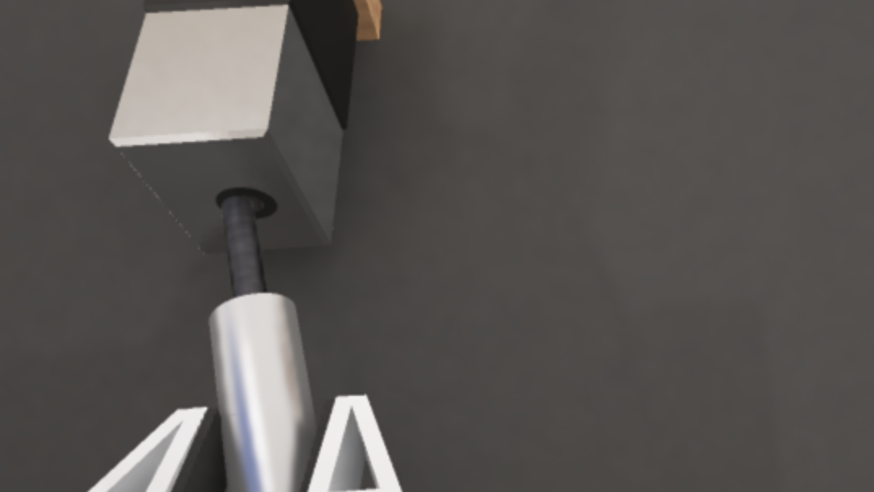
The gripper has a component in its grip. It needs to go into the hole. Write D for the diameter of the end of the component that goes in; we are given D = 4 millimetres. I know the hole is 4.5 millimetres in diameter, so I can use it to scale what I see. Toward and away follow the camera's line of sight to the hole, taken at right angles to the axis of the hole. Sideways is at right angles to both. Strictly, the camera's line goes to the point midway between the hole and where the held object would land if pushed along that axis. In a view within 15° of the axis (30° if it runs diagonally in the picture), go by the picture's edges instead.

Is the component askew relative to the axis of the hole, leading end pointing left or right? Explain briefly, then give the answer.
Leading end at (236, 201)
30 mm back along its center line: (266, 403)
If it were straight, that would be at (196, 417)
The difference has a component of 65.4 px right
At about 9.27 px/mm, that's 65.4 / 9.27 = 7.1 mm
Its back end leans asin(7.1 / 30) = 14° that way, so its leading end points left
So: Left
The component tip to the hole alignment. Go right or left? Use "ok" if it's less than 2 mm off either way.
ok
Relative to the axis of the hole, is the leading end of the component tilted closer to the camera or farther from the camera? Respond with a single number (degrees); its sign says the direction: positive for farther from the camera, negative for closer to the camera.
7
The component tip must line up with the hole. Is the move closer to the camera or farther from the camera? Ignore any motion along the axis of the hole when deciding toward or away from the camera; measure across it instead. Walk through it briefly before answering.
Leading end at (236, 201), hole at (246, 203)
Gap along the axis ≈ 2.8 mm
Pushed straight in, it lands at (239, 184)
Its miss has a component of 17.5 px closer to the camera
Scale that way ≈ 3.83 px/mm
Offset = 17.5 / 3.83 = 4.6 mm
So: Farther
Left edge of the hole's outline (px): (229, 200)
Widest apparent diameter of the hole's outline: 34 px
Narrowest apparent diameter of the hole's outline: 17 px
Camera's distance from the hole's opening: 12.7 cm
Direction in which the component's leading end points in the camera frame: [-0.34, -0.79, 0.51]
